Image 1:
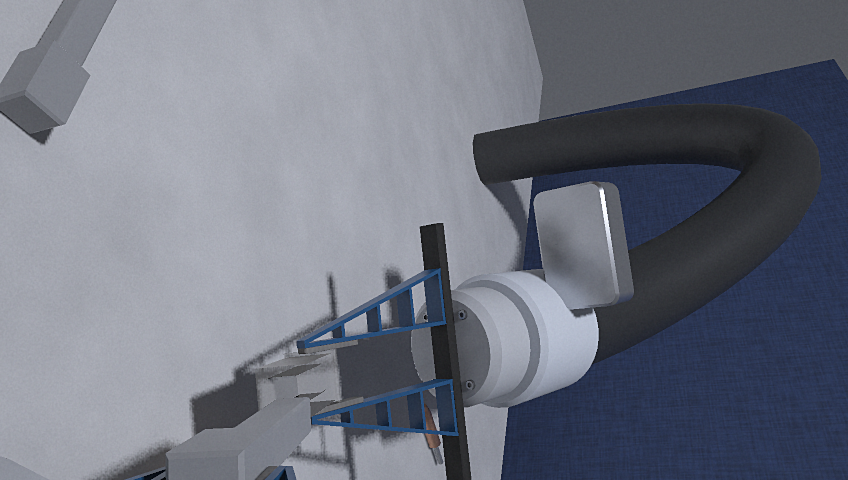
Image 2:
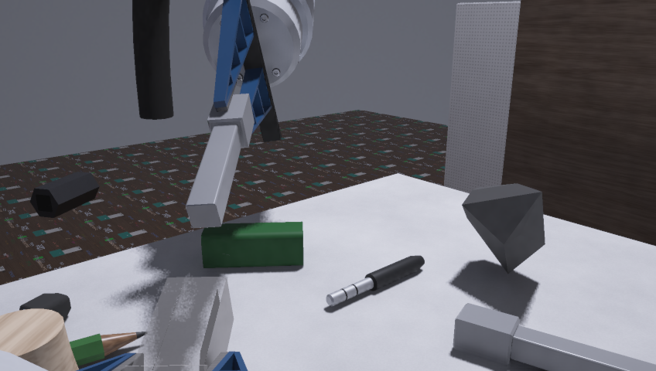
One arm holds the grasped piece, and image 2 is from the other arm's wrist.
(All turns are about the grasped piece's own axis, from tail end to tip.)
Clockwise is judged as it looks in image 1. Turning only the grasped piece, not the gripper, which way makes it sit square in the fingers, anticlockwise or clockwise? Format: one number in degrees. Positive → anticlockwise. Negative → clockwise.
-4
